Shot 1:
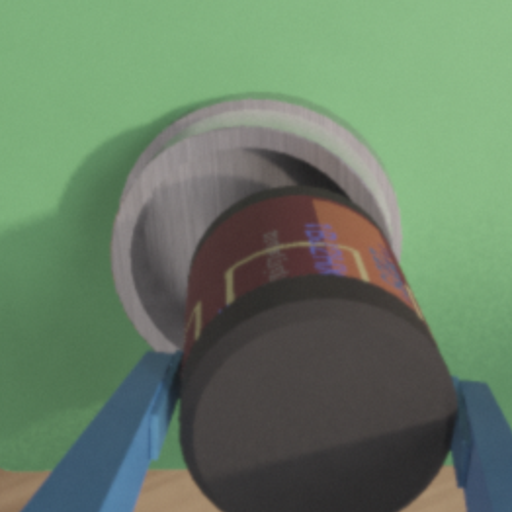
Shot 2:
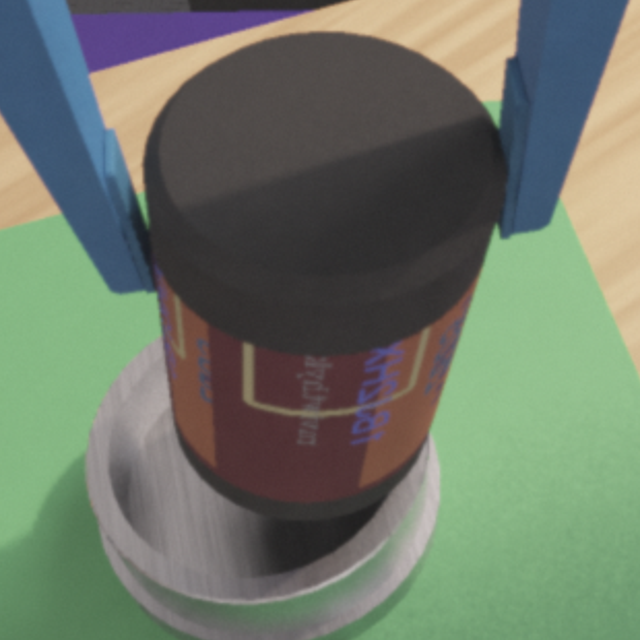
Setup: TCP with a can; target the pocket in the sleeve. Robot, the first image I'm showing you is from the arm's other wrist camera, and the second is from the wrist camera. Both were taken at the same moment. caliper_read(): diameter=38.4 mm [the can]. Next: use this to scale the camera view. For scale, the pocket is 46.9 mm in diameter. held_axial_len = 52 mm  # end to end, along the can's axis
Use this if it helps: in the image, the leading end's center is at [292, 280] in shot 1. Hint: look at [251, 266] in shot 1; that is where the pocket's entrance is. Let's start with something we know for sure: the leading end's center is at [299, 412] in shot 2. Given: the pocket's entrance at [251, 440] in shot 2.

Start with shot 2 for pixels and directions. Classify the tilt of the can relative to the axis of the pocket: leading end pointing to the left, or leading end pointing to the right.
left

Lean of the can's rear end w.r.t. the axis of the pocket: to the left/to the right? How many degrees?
right, 8 deg

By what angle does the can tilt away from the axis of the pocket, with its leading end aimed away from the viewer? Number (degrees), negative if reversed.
+1

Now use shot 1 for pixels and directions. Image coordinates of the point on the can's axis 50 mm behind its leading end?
[320, 427]

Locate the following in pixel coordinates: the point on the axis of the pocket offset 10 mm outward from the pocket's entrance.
[245, 286]

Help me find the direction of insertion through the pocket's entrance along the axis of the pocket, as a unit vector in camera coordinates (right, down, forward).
[0.04, -0.37, 0.93]

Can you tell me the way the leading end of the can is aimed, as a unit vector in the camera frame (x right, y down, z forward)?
[-0.10, -0.38, 0.92]

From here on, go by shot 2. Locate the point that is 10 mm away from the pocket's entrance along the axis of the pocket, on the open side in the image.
[242, 406]

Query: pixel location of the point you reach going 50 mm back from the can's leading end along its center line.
[323, 157]

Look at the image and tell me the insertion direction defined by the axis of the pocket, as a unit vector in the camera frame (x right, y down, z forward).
[0.18, 0.42, 0.89]

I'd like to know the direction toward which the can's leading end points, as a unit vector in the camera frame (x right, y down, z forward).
[0.04, 0.42, 0.90]

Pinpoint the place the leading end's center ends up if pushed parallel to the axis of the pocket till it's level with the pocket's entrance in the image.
[303, 432]

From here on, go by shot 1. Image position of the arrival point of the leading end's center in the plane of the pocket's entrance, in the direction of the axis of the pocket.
[294, 269]
